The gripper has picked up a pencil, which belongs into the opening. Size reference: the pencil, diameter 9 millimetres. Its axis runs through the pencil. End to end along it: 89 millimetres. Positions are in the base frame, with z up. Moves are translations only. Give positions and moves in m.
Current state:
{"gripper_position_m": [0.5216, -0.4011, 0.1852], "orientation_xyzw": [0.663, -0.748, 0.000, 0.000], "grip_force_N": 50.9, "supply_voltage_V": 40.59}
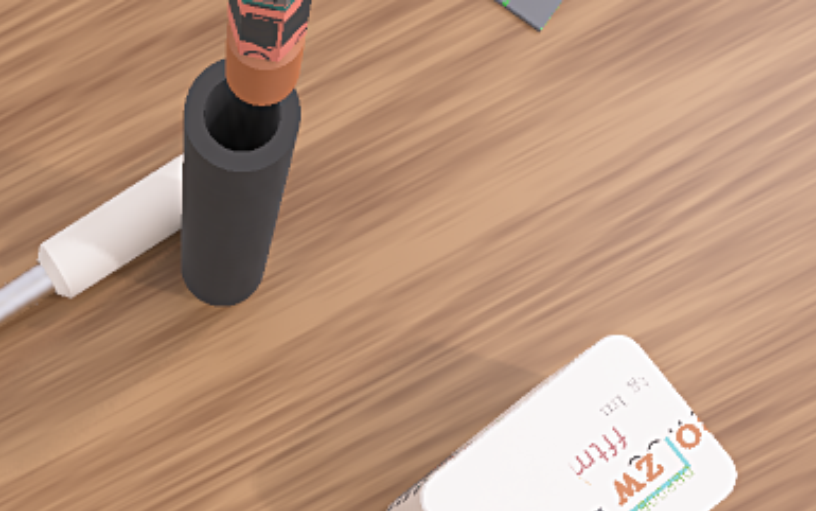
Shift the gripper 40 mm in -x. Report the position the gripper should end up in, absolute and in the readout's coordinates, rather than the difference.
[0.4816, -0.4011, 0.1852]
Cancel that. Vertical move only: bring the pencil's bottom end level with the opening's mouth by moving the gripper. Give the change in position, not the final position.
[0.0000, 0.0000, -0.0149]
